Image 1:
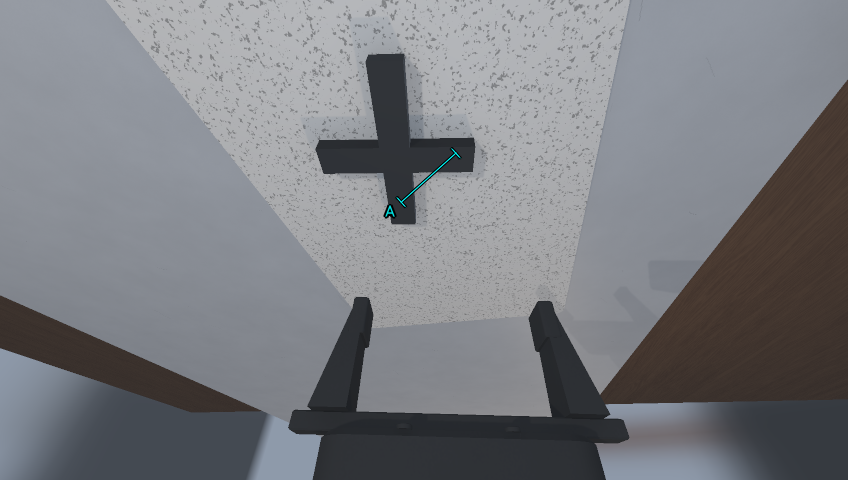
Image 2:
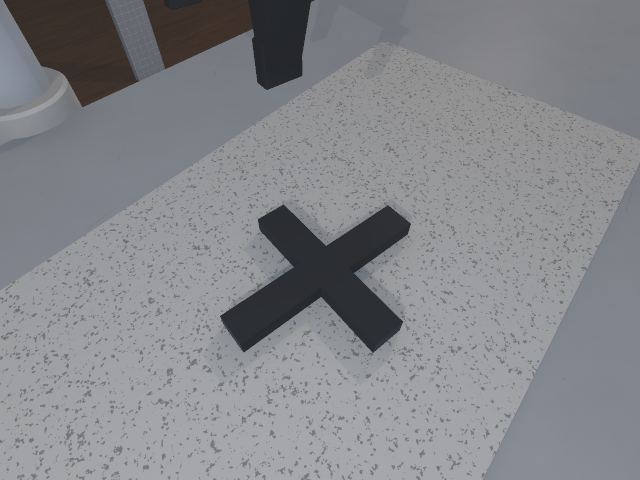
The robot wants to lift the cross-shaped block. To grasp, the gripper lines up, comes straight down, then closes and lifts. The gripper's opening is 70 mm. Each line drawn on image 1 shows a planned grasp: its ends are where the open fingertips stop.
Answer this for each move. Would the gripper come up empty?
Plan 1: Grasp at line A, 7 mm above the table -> Yes.
